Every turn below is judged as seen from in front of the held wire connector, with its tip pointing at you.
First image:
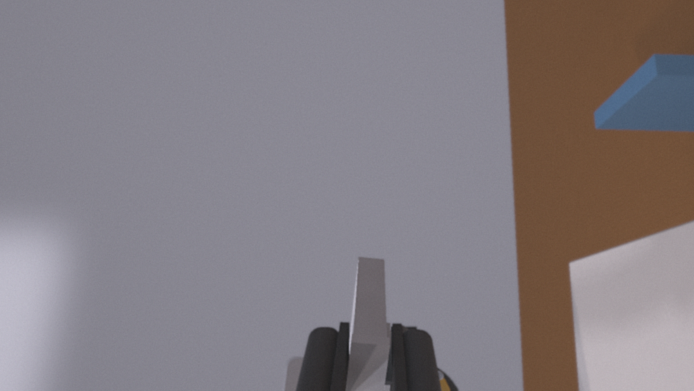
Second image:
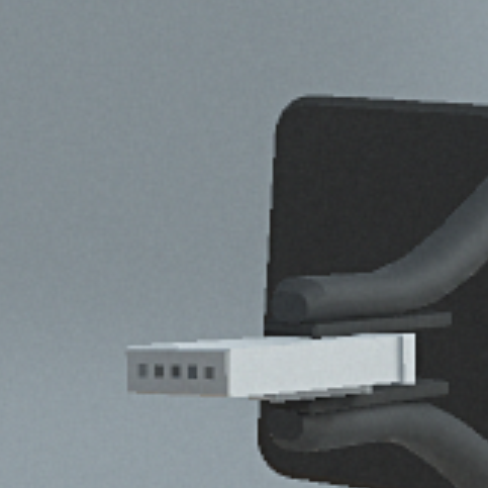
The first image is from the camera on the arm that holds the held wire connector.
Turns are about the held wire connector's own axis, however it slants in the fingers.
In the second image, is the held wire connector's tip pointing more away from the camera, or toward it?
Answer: toward
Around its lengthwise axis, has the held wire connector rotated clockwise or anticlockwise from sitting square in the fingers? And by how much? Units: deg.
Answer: 4.8° anticlockwise
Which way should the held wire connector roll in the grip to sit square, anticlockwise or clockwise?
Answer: clockwise
